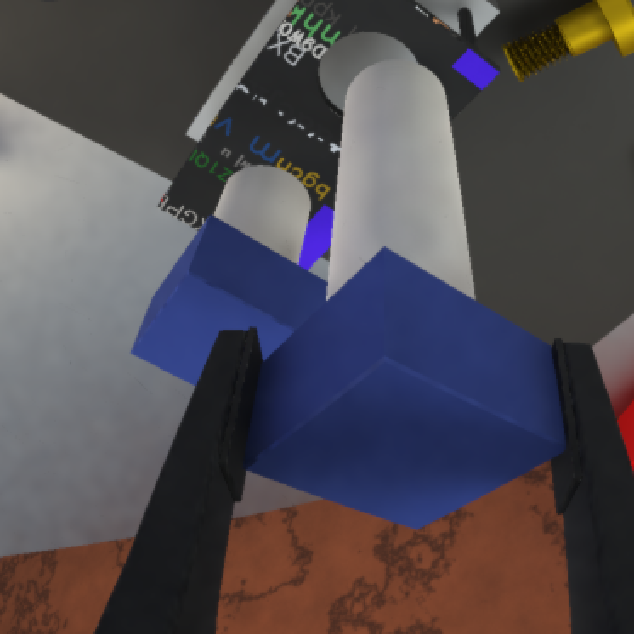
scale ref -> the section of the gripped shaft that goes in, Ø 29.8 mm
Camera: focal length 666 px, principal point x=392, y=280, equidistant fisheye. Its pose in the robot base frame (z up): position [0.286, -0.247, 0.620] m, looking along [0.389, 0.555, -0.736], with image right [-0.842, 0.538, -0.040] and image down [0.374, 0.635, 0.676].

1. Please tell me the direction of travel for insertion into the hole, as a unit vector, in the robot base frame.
[0.00, 0.00, -1.00]
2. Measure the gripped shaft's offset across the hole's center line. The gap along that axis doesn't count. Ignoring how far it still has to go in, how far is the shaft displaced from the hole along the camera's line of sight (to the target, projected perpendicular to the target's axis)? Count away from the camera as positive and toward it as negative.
+7 mm
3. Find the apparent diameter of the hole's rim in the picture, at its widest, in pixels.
104 px
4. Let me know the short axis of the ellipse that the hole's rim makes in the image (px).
92 px
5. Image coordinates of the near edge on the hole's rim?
x=374, y=32
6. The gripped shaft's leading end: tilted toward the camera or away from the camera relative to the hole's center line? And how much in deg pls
Toward, 1 degree
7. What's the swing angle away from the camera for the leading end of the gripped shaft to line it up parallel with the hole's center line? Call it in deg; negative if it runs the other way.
1
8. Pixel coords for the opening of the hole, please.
x=368, y=80
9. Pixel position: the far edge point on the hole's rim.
x=364, y=124
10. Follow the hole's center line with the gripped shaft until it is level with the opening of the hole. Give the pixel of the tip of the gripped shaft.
x=396, y=103
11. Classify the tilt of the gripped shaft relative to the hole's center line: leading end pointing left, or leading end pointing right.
Left
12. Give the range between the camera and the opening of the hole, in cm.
19.6 cm
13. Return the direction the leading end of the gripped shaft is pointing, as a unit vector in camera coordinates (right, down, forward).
[-0.01, -0.70, 0.71]
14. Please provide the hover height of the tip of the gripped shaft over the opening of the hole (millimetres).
1 mm
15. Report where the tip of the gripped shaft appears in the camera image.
x=396, y=104
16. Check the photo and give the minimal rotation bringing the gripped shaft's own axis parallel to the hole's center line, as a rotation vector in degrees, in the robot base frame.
[3, 1, 0]
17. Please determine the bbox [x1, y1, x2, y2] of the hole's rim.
[317, 32, 421, 125]
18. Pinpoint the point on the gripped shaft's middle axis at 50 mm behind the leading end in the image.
x=398, y=209
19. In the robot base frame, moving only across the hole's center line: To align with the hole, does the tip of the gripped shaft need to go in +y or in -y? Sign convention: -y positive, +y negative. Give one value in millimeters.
11
